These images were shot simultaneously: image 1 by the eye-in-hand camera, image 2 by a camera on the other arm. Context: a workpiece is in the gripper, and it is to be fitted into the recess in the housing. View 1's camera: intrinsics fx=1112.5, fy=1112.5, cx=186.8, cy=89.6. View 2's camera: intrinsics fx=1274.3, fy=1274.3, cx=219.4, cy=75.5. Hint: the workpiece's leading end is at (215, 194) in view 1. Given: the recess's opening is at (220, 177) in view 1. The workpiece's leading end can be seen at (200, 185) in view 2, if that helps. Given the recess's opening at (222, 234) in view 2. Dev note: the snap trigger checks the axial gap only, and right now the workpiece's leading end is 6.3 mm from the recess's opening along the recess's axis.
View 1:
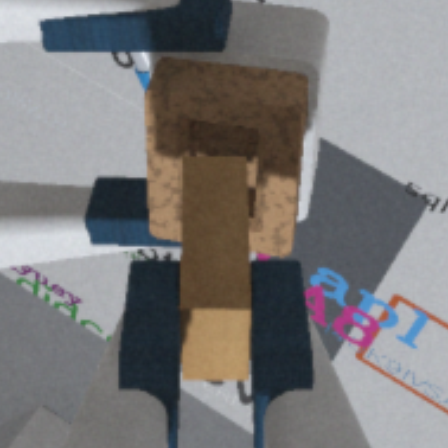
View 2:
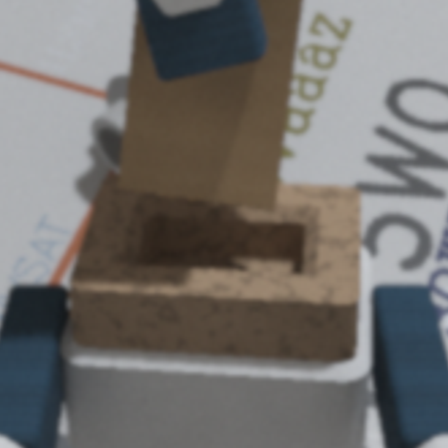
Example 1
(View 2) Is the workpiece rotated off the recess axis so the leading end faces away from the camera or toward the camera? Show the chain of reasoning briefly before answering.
If it were straight, the workpiece would be seen about 58° from end-on
It's seen about 68° from end-on
Its back end leans 68 - 58 = 10° away from the camera, so its leading end points toward the camera
Answer: toward
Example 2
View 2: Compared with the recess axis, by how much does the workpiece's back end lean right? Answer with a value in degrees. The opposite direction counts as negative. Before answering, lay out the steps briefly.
Leading end at (200, 185)
10 mm back along its center line: (210, 102)
If it were straight, that would be at (199, 108)
The difference has a component of 11.1 px right
At about 9.06 px/mm, that's 11.1 / 9.06 = 1.2 mm
Its back end leans asin(1.2 / 10) = 7° that way, so its leading end points left
Answer: 7
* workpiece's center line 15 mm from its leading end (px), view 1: (215, 278)
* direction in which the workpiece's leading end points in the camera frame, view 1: [0.02, -0.71, 0.70]
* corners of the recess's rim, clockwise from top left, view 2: (147, 204), (306, 212), (302, 265), (133, 256)
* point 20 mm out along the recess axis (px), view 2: (221, 80)
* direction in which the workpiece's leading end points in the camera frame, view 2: [-0.11, 0.95, 0.29]
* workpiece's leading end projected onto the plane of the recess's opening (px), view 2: (201, 231)
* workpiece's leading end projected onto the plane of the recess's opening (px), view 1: (222, 165)
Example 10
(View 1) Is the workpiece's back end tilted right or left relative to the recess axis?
right
